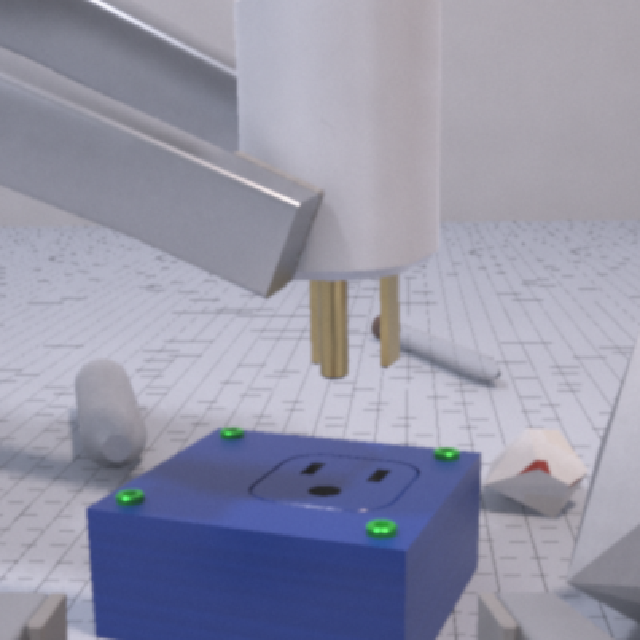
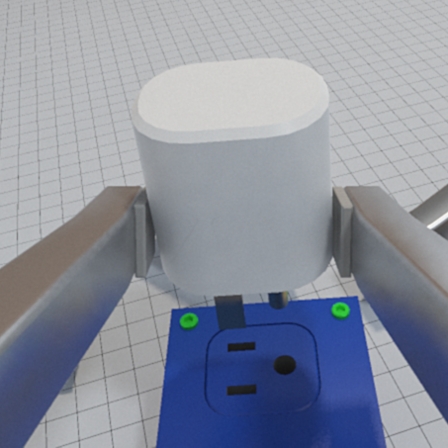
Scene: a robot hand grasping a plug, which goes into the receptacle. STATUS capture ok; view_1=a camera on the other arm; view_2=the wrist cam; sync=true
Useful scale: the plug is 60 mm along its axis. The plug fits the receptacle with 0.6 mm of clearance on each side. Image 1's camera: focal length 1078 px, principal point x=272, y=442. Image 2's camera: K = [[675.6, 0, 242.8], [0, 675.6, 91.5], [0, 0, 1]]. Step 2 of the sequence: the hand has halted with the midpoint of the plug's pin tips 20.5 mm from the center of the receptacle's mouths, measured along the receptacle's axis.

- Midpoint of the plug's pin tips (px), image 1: x=345, y=369
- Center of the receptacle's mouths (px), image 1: x=336, y=480
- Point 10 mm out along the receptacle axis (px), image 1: x=335, y=426
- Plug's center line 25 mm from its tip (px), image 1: x=343, y=221
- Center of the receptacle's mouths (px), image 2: x=261, y=366
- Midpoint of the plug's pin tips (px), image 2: x=254, y=304
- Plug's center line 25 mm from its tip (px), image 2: x=245, y=227
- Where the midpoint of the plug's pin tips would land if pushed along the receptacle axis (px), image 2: x=261, y=359
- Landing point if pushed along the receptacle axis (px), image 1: x=346, y=481
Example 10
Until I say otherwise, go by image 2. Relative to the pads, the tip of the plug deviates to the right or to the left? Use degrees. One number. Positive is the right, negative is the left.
5
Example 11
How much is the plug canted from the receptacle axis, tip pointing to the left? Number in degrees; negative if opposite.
0
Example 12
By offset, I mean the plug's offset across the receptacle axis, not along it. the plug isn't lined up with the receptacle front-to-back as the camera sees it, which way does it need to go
forward, toward the camera
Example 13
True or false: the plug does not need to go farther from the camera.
True
